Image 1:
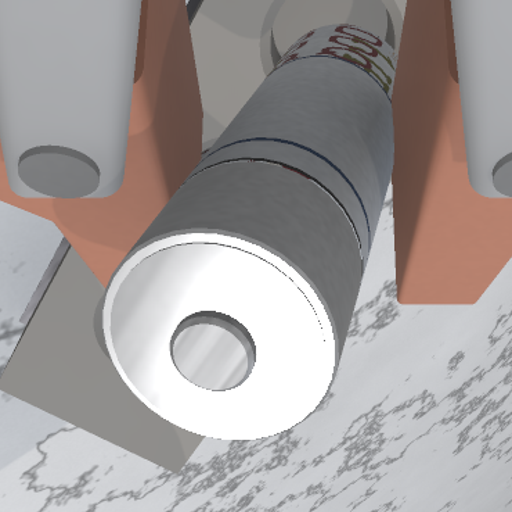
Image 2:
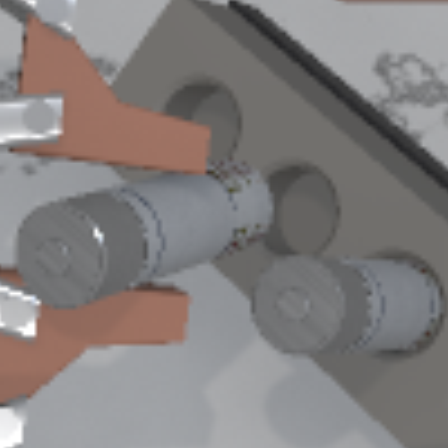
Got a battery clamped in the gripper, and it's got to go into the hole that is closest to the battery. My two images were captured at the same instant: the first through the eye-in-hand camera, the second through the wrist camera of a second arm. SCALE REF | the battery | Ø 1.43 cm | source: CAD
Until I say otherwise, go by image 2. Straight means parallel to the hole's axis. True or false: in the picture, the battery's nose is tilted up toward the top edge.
True
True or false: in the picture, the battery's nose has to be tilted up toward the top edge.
False
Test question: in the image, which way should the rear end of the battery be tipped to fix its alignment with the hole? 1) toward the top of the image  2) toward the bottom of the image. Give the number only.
1
